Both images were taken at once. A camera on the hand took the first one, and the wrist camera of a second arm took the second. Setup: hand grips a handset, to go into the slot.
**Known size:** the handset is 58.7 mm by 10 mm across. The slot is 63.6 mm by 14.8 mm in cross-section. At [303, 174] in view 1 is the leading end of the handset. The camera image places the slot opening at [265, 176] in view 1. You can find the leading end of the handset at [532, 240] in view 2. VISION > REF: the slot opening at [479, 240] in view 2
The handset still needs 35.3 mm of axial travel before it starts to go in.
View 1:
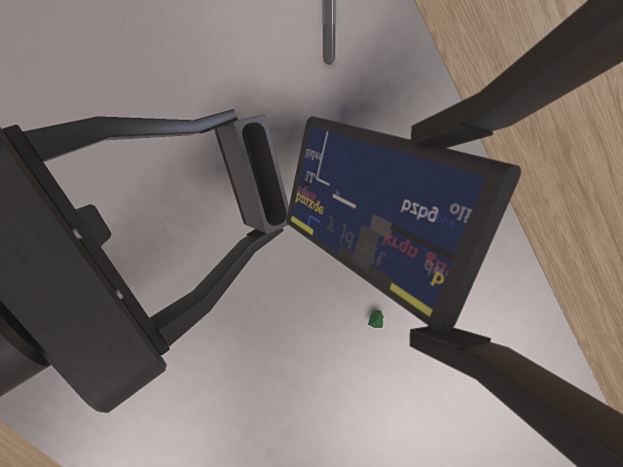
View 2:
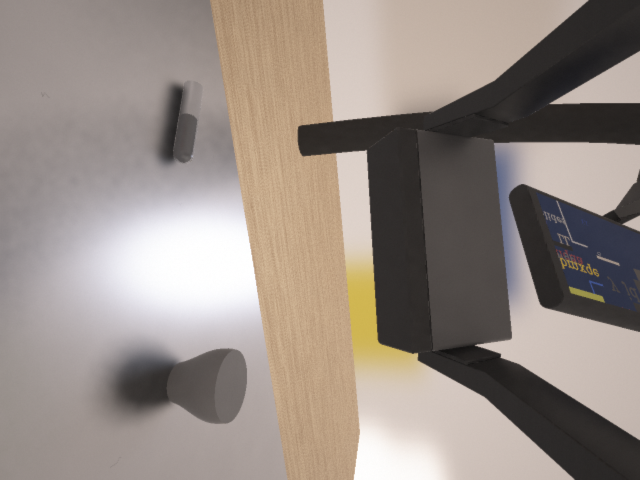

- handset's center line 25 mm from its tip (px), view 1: [331, 187]
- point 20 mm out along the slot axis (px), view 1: [280, 177]
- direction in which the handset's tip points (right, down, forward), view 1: [-0.56, -0.40, 0.73]
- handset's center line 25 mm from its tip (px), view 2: [572, 254]
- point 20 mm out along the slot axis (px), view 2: [519, 240]
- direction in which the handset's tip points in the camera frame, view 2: [-0.91, -0.24, -0.33]
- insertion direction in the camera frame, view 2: [-0.93, 0.01, -0.36]
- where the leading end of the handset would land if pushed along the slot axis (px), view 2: [467, 241]
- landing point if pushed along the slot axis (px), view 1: [274, 172]

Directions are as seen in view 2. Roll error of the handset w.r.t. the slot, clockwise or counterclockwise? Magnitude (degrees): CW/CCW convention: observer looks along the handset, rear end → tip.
21.3° clockwise

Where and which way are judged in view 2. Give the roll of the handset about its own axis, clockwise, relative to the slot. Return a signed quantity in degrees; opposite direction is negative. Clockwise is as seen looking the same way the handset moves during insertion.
+21.3

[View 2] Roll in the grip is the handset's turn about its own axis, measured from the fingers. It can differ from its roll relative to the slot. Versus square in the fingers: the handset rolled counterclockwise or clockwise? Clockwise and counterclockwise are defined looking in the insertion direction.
counterclockwise

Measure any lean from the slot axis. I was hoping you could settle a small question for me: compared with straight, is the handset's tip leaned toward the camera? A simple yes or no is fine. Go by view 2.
No

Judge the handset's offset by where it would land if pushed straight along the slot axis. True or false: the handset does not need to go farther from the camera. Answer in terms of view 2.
True

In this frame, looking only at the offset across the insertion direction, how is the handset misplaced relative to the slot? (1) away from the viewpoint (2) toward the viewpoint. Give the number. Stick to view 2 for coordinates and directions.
1

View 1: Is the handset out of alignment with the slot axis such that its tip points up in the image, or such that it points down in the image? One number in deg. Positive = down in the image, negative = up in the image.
-13.4

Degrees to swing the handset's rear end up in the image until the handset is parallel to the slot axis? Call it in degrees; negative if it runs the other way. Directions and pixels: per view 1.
+13.4
